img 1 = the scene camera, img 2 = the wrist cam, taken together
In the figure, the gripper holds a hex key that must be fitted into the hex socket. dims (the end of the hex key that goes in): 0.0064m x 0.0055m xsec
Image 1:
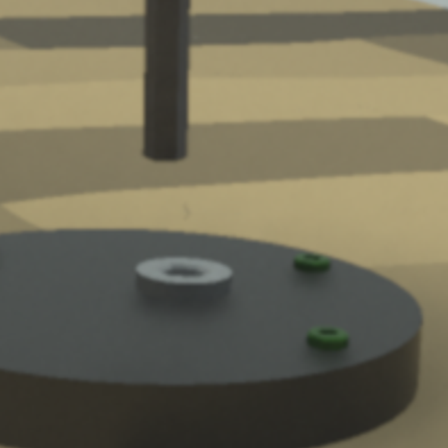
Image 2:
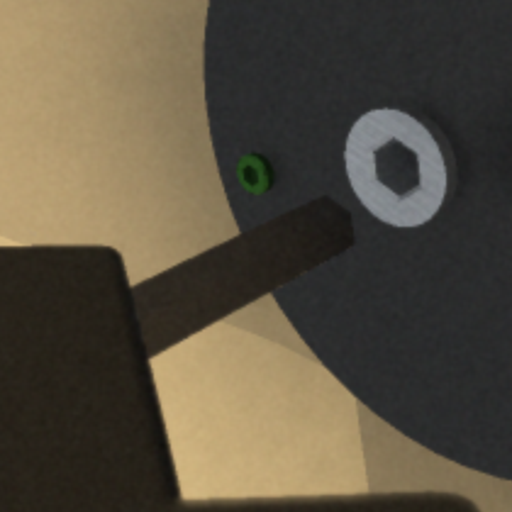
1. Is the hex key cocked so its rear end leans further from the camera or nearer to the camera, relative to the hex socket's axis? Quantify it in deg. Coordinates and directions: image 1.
Further, 1°
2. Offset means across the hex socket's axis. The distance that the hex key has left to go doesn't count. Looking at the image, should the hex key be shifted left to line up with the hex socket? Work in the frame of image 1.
No
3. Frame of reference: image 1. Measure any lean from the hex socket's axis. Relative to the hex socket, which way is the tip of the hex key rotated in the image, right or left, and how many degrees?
Right, 2 degrees
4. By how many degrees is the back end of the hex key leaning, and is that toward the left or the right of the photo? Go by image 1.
2°, toward the left.
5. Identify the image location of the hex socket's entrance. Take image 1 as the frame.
[184, 270]
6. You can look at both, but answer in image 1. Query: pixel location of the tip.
[165, 158]
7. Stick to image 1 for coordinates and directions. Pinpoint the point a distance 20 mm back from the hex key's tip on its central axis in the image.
[167, 18]
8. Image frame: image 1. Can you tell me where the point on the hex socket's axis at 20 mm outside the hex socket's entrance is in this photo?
[190, 133]
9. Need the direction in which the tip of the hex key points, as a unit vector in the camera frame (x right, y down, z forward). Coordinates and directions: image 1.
[-0.02, 0.98, 0.18]
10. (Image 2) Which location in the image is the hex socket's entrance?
[393, 168]
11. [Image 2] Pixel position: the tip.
[332, 224]
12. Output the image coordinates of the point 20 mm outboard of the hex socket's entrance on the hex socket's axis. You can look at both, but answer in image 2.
[283, 213]
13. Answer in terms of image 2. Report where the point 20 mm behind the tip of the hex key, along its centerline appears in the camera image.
[193, 296]
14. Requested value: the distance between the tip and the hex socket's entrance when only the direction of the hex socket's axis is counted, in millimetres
16 mm
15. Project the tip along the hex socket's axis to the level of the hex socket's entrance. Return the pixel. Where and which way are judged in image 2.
[416, 187]
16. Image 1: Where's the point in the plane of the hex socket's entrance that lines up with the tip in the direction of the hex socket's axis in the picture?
[160, 268]
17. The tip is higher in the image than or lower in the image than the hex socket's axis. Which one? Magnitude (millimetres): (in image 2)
Lower, 3 mm
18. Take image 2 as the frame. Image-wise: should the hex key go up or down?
Up
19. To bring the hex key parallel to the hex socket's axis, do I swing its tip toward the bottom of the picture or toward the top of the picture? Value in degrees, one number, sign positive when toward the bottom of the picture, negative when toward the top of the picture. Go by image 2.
2
